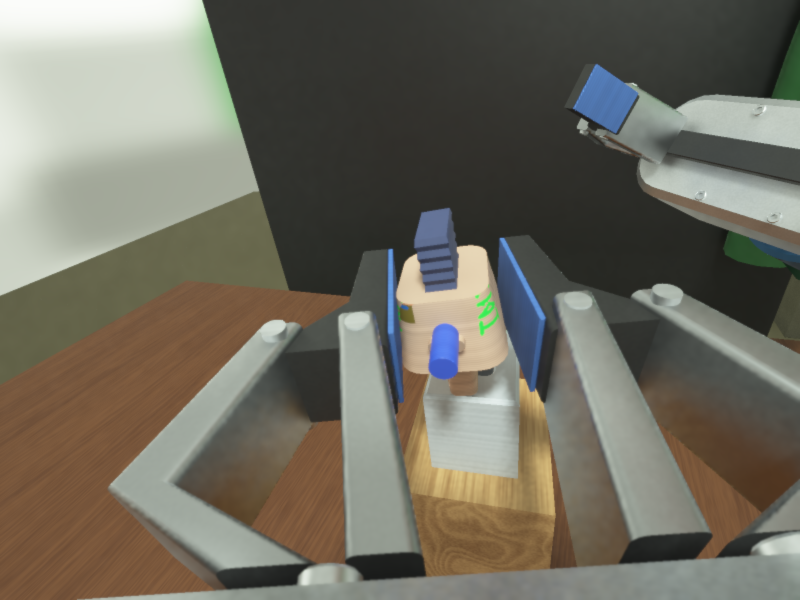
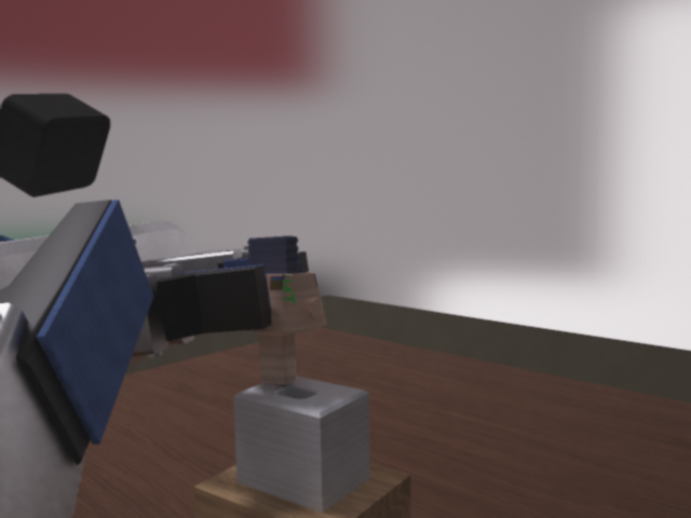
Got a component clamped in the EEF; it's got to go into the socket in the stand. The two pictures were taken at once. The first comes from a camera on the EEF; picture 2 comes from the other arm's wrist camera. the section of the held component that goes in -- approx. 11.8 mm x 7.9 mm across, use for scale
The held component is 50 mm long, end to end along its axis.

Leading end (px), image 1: (464, 381)
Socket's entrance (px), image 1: (479, 360)
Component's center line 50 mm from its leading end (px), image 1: (433, 223)
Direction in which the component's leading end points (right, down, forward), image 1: [0.23, 0.82, 0.53]
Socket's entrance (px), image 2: (296, 392)
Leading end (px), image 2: (278, 381)
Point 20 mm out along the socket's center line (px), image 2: (294, 333)
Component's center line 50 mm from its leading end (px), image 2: (272, 237)
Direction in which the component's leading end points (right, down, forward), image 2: [0.04, 1.00, 0.00]
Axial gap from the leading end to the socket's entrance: 0.9 mm
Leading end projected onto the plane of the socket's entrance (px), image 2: (278, 383)
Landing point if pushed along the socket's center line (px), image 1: (464, 383)

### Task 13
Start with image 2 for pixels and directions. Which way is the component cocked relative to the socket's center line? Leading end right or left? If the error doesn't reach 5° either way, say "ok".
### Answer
ok

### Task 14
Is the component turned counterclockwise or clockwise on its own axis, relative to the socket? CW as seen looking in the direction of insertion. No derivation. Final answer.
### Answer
Counterclockwise

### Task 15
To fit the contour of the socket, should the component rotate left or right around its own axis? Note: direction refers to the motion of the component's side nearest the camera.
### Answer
Left

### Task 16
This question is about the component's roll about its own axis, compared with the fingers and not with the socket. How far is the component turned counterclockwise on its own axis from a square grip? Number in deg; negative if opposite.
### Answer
-9.5

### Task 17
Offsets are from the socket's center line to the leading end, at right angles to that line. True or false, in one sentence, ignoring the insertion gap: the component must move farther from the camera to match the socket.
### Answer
False, it must not move farther from the camera.

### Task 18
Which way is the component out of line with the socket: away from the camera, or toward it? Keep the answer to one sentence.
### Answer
It is out of line away from the camera.

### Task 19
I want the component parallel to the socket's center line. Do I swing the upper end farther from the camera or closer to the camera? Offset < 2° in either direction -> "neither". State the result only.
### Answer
Closer

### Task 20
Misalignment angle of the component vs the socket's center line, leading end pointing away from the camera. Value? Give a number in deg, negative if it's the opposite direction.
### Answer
-6.8

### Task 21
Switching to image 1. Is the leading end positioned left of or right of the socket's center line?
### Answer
Left

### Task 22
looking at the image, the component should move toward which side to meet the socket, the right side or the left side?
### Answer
the right side

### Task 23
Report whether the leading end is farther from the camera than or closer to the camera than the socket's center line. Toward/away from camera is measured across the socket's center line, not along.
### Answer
Closer

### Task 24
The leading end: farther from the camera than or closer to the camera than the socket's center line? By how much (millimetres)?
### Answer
Closer, 10.3 mm
